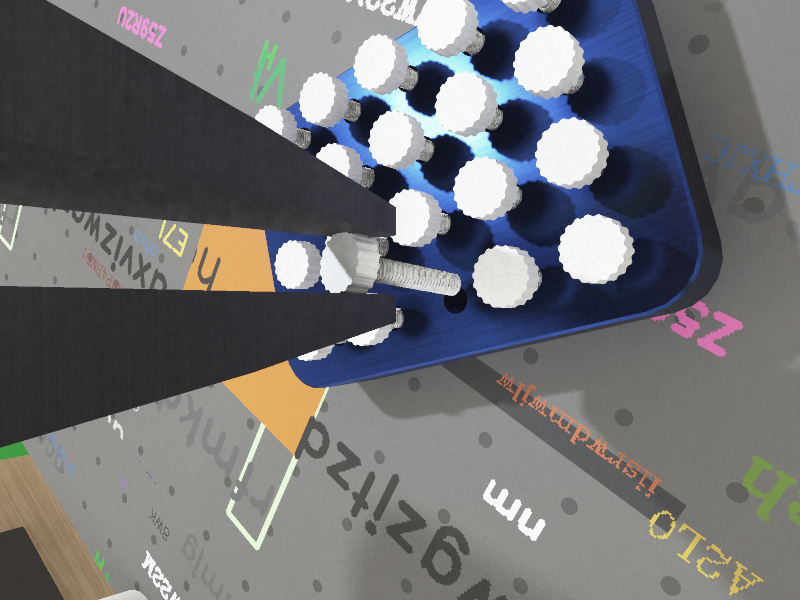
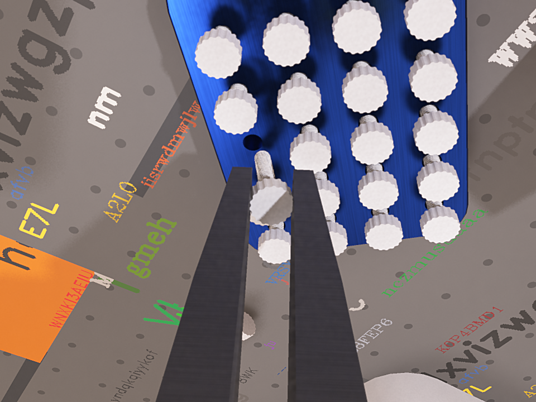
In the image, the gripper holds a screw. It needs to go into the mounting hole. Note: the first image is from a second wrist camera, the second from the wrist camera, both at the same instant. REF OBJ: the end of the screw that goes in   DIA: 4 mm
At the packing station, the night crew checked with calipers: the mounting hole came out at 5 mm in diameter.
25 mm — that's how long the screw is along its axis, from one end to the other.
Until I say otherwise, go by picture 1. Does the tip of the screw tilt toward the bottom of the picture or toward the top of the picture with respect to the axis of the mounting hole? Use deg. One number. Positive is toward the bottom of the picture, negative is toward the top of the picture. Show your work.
Tip at (453, 284)
20 mm back along its center line: (362, 266)
If it were straight, that would be at (381, 282)
The difference has a component of 15.2 px toward the top of the picture
At about 6.7 px/mm, that's 15.2 / 6.7 = 2.3 mm
Its rear end leans asin(2.3 / 20) = 7° that way, so its tip points toward the bottom of the picture
Answer: 7
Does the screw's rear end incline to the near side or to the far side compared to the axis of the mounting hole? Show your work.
If it were straight, the screw would be seen about 32° from end-on
It's seen about 44° from end-on
Its rear end leans 44 - 32 = 12° to the far side, so its tip points to the near side
Answer: far side
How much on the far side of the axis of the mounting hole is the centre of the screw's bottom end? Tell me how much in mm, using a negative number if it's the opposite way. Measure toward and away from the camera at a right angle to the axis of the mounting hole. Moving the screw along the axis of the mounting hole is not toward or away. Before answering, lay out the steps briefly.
Picture 1: tip at (453, 284), mounting hole at (455, 299)
Picture 2: tip at (262, 157), mounting hole at (252, 142)
Let g be the gap along the axis, d the offset away from picture 1's camera, and s the offset downward in picture 1
s ≈ -2.6 mm
In picture 1 it looks 0.4 mm out along the axis: 0.52 g + 0.85 d + 0.02 s = 0.4
In picture 2 it looks 3.4 mm out along the axis: 0.58 g - 0.82 d + 0.03 s = 3.4
Solving: g = 3.6 mm, d = -1.7 mm
Answer: -1.7
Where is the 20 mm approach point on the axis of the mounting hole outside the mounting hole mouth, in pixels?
(387, 299)
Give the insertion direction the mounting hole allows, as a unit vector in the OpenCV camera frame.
[0.60, 0.00, 0.80]
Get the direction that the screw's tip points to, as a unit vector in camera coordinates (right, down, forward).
[0.74, 0.12, 0.66]
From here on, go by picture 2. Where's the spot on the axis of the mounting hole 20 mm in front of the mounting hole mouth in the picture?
(248, 193)
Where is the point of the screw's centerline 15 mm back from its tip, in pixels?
(267, 185)
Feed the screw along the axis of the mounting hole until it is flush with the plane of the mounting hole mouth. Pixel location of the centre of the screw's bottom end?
(262, 148)
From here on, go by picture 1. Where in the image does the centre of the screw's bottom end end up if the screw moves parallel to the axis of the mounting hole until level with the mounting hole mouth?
(464, 285)
